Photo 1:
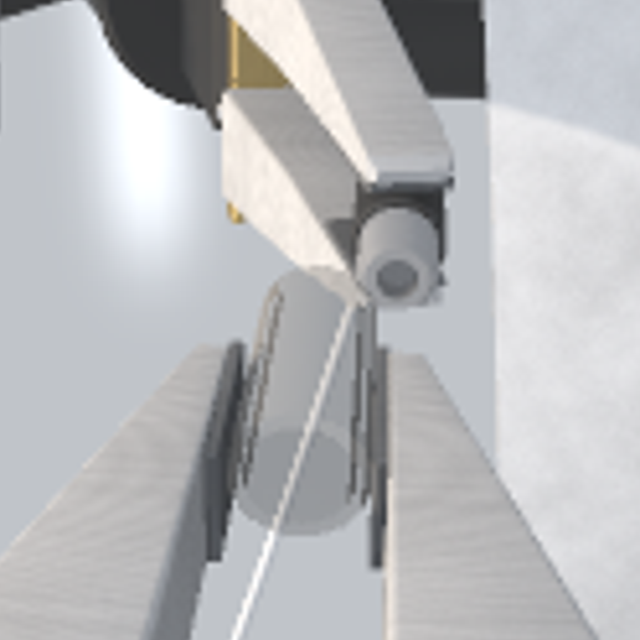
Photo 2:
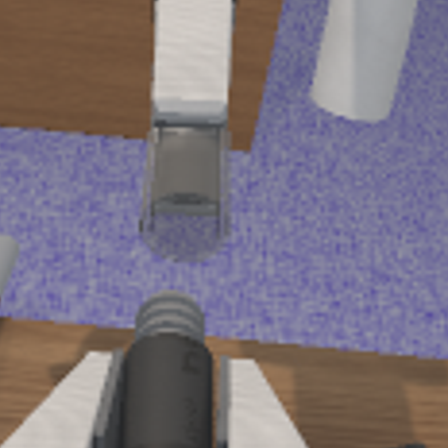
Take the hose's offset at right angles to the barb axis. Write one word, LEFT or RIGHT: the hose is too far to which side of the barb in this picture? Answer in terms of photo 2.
RIGHT
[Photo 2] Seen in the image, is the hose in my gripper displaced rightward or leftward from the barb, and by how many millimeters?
Rightward, 2.1 mm
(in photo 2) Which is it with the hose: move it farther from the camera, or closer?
Move it farther from the camera, 10.8 mm.
